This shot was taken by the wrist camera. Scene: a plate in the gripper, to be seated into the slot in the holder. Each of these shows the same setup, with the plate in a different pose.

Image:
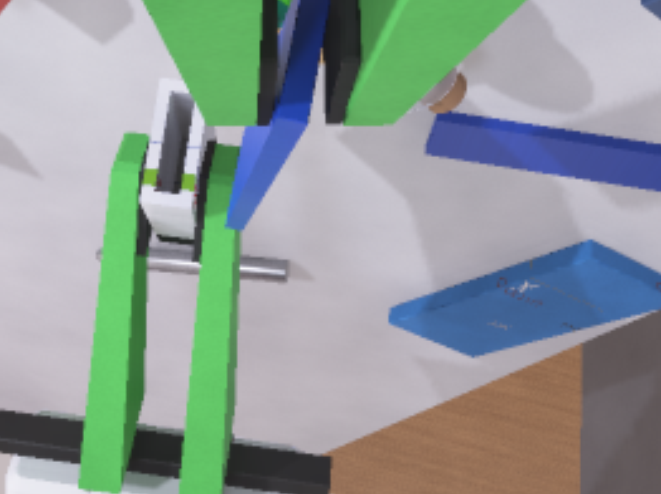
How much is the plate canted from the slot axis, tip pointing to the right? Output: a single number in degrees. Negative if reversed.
-5
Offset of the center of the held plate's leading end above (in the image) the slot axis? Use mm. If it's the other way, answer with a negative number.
-9
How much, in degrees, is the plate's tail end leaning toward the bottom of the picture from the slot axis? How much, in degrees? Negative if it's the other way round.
3
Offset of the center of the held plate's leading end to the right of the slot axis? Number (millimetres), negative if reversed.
14
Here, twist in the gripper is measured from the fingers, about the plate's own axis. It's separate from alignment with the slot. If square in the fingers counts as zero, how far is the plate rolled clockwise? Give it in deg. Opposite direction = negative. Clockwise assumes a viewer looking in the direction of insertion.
11
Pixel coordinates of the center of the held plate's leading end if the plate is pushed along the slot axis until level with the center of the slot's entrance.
(243, 183)

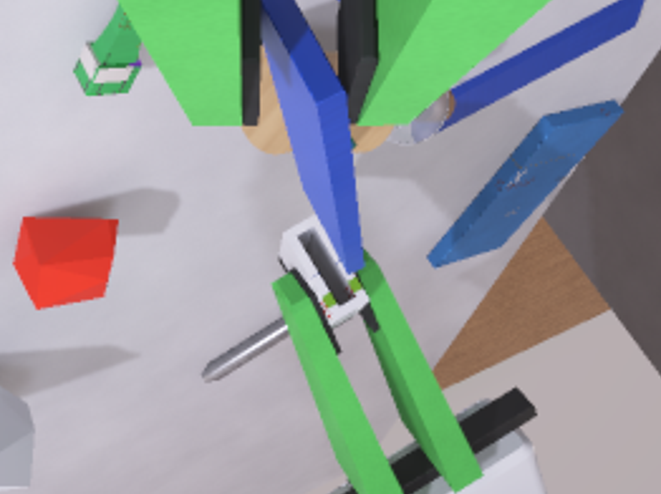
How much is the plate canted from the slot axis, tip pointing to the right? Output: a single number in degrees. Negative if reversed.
7
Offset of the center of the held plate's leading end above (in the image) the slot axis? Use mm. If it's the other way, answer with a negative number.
-2
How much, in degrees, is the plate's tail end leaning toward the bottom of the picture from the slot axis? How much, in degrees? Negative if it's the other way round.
-4
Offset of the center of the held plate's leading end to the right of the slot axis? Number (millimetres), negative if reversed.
-4
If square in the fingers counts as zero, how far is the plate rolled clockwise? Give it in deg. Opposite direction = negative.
-25
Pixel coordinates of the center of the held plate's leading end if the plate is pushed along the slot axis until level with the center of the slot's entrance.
(312, 274)

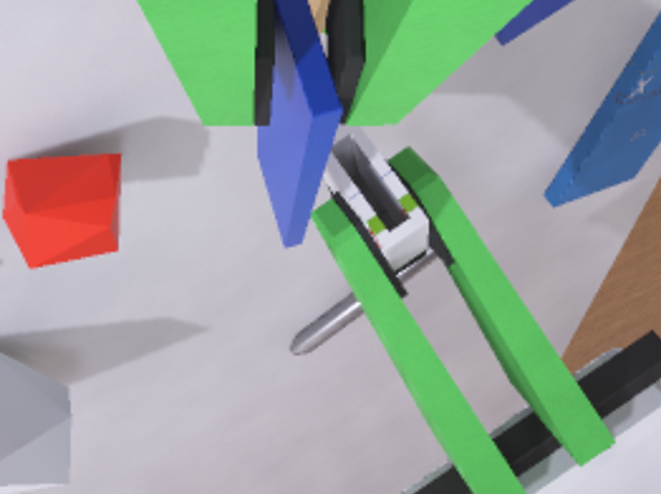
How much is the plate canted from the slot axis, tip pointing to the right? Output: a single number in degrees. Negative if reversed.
-9
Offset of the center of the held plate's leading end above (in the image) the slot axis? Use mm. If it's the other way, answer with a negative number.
-4
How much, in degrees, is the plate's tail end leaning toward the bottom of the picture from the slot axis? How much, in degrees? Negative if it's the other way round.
-1
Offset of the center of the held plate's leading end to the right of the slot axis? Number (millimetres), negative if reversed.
-18
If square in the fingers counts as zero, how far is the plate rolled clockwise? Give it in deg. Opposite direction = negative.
-16
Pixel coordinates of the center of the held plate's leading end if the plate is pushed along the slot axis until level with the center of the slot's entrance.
(282, 204)

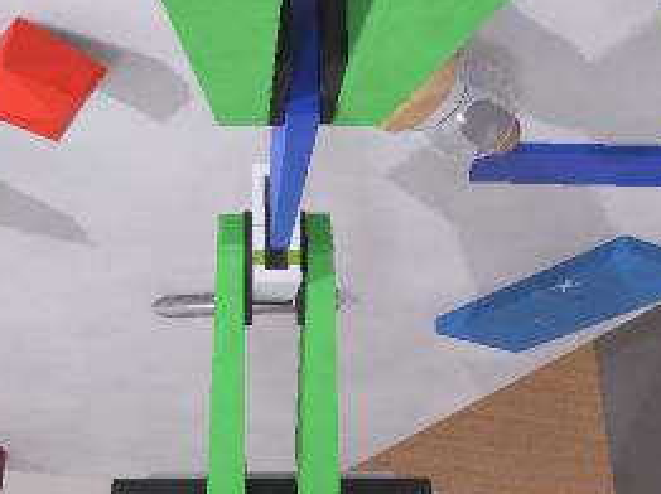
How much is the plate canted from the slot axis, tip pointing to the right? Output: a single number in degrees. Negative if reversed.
0
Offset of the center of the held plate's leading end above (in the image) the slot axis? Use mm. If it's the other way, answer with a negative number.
0
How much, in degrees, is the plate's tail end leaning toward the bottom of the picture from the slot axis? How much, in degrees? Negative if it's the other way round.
0
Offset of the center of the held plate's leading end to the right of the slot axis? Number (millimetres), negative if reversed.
0
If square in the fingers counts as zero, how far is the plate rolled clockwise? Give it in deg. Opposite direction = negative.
0
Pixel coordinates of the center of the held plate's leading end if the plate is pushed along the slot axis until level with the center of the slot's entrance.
(276, 221)

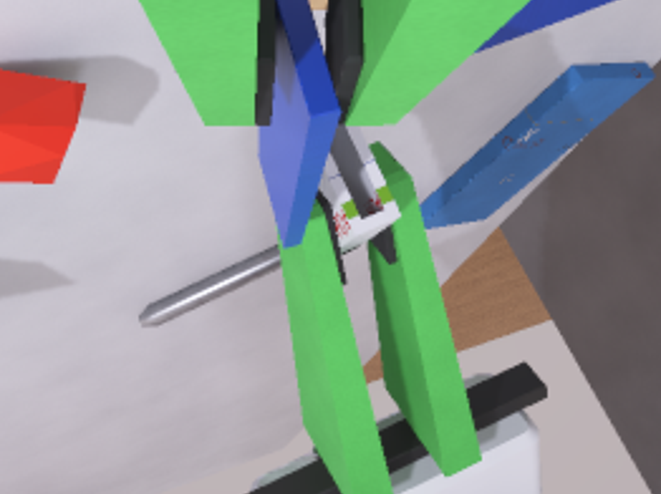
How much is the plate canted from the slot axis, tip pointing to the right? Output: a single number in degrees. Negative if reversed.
6
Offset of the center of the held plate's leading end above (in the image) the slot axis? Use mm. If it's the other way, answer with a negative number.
-7
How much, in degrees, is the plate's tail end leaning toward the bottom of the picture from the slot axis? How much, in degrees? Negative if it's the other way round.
-1
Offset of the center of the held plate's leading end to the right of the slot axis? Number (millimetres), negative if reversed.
-15
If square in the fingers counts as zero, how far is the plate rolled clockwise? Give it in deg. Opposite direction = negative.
-14
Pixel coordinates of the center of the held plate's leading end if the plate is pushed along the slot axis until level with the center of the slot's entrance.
(278, 200)

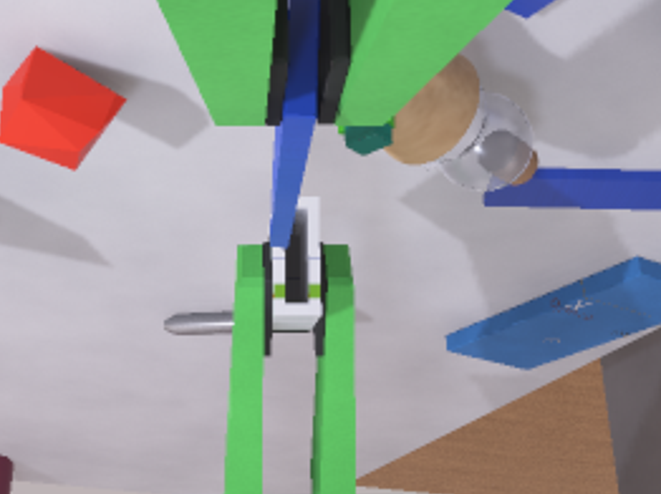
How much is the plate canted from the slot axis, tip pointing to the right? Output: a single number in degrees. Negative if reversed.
0
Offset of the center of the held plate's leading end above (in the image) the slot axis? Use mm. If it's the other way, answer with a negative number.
7
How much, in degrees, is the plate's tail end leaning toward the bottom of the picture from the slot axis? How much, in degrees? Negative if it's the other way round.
0
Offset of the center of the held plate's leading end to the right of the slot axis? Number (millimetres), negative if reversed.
-4
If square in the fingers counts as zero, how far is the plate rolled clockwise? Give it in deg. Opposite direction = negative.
3
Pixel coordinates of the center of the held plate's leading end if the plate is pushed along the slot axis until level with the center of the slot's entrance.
(277, 223)

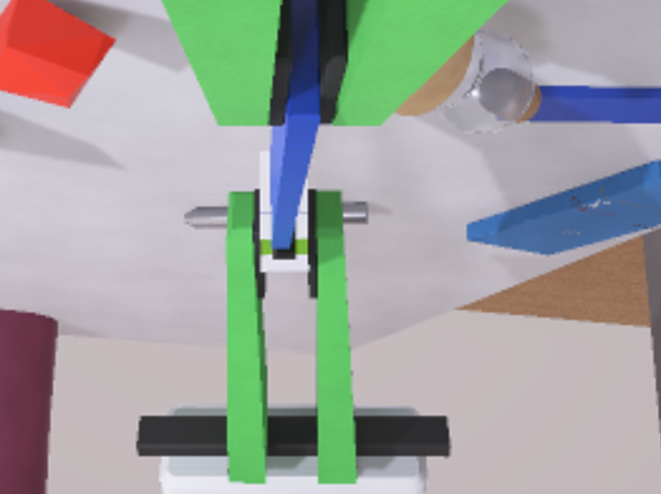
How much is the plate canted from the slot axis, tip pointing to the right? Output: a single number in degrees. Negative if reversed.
-3
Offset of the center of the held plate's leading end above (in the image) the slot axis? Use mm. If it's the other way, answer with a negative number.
2
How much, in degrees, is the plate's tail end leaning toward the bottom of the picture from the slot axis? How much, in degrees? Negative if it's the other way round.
-10
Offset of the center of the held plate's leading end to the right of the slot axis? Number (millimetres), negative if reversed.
0
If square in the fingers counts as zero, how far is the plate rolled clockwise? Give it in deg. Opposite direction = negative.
0
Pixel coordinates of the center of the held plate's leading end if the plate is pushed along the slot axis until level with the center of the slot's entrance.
(282, 202)

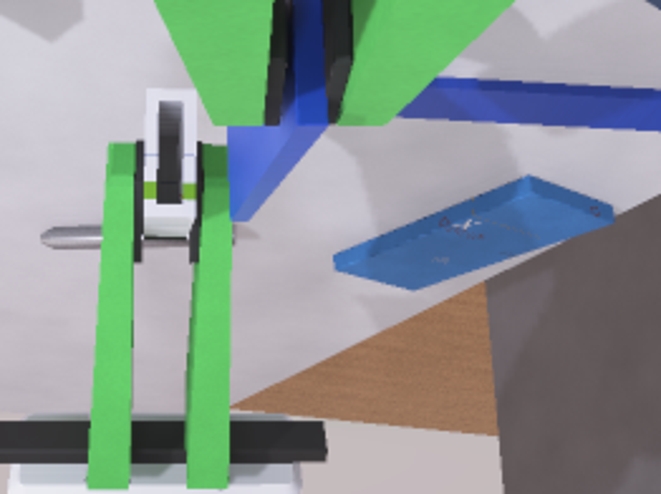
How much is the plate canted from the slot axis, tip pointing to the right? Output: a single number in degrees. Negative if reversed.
0
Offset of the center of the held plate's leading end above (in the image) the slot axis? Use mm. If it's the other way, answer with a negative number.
-5
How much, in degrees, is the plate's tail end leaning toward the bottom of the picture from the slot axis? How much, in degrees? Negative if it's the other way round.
0
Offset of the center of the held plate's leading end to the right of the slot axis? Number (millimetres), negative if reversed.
14
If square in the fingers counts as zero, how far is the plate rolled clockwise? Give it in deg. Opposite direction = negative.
-2
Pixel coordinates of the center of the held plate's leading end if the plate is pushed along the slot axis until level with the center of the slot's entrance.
(235, 175)
